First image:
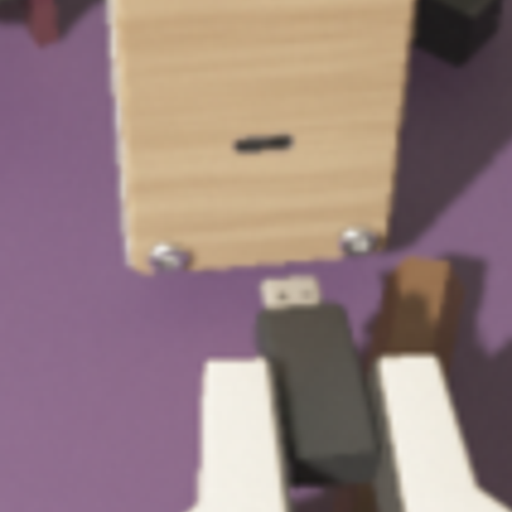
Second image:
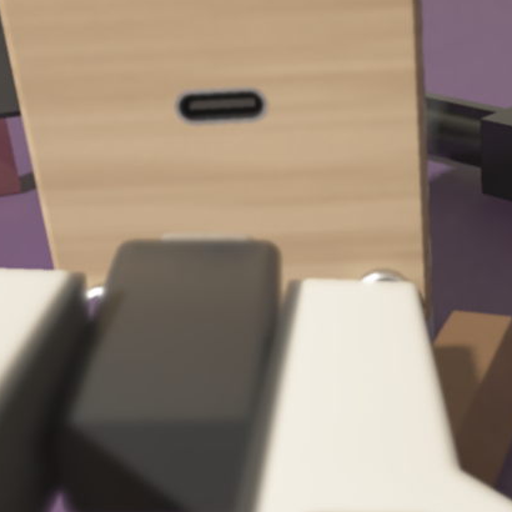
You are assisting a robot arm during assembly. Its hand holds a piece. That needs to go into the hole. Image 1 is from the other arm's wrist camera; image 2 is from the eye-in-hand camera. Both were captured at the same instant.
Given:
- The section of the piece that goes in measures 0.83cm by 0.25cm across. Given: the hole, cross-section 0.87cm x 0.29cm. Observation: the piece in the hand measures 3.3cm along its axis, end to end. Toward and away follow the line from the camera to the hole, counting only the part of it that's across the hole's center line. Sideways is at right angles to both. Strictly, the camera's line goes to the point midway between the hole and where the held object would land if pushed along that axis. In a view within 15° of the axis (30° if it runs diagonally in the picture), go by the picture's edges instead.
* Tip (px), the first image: (288, 283)
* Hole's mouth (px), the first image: (263, 143)
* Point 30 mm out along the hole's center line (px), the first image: (291, 298)
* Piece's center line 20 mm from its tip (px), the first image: (316, 393)
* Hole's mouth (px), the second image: (221, 106)
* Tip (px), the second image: (207, 245)
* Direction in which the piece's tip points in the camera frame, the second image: [-0.10, -0.45, 0.88]
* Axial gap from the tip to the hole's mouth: 22.2 mm
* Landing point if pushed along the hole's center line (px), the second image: (236, 159)
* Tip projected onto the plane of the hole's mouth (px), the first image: (268, 171)
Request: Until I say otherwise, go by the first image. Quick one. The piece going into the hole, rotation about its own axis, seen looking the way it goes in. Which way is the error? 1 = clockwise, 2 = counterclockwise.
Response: 1
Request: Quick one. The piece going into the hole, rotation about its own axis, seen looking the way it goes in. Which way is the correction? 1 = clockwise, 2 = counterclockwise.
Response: 2
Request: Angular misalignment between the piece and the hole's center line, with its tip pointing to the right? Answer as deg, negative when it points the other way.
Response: -3
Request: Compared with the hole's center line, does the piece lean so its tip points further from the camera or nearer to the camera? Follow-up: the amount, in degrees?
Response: 1° nearer
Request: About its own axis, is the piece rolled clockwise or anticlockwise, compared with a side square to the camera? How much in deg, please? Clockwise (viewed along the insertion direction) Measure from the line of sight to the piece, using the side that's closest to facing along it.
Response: Unclear from this view: somewhere between 26° clockwise and 3° anticlockwise. I'd look again from closer, or from another side.
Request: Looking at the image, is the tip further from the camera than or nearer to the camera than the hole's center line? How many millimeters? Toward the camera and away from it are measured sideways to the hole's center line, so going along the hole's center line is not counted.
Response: 5.9 mm further
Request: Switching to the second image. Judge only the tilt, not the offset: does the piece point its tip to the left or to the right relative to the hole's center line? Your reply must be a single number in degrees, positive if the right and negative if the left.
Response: -3
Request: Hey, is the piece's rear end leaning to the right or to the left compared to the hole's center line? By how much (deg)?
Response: 3° right
